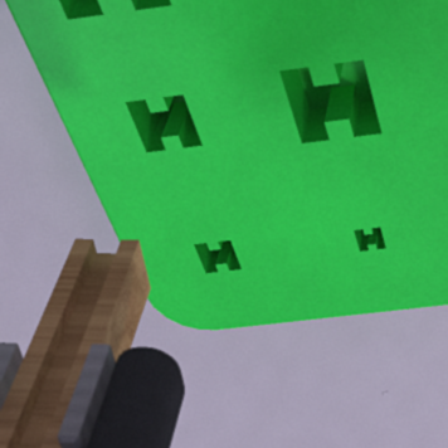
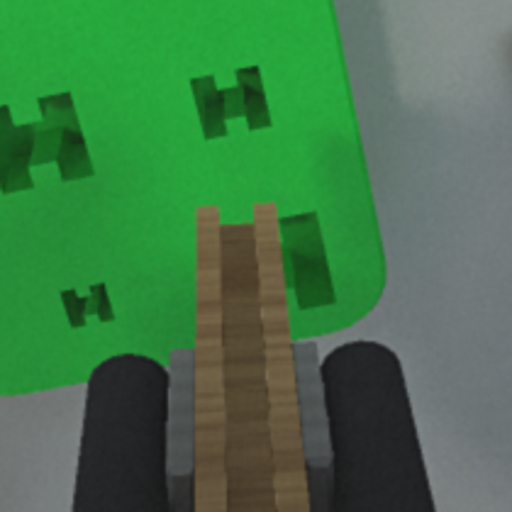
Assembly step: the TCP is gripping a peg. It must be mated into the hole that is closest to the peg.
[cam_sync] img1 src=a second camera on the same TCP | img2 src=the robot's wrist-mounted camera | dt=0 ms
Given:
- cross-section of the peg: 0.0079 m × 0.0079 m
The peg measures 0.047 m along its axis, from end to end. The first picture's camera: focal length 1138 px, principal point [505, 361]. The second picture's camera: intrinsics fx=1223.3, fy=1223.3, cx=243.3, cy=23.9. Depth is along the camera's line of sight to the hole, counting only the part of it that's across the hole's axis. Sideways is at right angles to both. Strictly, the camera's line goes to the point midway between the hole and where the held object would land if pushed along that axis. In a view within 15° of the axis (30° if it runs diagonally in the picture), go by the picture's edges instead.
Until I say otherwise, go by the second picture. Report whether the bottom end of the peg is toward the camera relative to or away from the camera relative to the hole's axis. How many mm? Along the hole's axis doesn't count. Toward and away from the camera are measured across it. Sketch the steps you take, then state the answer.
The second picture: tip at [237, 237], hole at [231, 103]
The first picture: tip at [114, 262], hole at [164, 124]
Let g be the gap along the axis, d the offset away from the second picture's camera, and s the offset to the right in the second picture
s ≈ -0.1 mm
In the second picture it looks 13.5 mm out along the axis: 0.45 g + 0.89 d = 13.5
In the first picture it looks 18.7 mm out along the axis: 0.58 g - 0.73 d + 0.37 s = 18.7
Solving: g = 31.4 mm, d = -0.7 mm
Answer: Toward, 0.7 mm

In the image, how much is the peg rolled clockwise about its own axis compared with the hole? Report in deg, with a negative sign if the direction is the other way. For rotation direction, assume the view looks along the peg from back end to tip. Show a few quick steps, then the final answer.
Across its tip, its midline runs from [198, 239] to [276, 235]
Matched to the hole, that would run from [199, 245] to [275, 229]
So it's rolled about 10° clockwise
Answer: 10
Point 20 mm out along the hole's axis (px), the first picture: [133, 205]
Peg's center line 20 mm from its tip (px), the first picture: [71, 373]
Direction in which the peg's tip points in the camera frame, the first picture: [0.00, -0.69, 0.72]
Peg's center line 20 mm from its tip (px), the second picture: [244, 366]
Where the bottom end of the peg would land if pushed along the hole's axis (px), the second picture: [230, 98]
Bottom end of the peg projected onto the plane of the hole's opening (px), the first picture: [166, 127]
